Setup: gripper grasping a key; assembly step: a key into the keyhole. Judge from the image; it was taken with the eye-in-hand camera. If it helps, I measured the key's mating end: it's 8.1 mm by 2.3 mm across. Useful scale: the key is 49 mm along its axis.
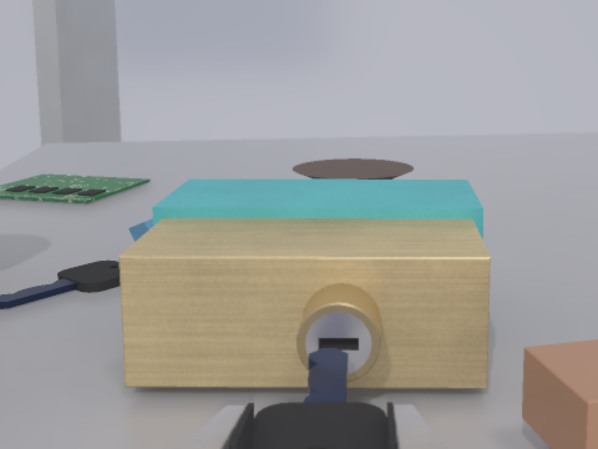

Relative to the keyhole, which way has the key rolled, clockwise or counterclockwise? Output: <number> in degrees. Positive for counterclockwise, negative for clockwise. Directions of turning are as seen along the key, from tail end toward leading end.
0

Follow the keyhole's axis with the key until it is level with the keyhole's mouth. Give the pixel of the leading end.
[330, 348]

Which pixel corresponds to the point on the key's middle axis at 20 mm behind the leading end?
[324, 394]

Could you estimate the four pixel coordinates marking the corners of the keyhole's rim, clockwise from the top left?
[318, 337], [358, 337], [358, 350], [318, 350]

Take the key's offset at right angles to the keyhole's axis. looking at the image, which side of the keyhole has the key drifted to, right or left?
left

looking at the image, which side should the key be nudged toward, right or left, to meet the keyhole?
right

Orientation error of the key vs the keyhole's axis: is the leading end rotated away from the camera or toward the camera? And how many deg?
away, 1°

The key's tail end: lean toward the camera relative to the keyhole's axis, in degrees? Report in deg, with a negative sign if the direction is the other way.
1

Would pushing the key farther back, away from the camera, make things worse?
Yes

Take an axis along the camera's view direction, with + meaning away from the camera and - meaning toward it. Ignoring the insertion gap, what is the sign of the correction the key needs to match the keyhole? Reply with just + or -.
-

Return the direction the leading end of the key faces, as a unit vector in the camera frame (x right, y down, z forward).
[-0.01, -0.14, 0.99]

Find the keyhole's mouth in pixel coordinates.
[338, 343]

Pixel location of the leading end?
[329, 353]

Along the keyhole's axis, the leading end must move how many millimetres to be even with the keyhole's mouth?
2.8 mm
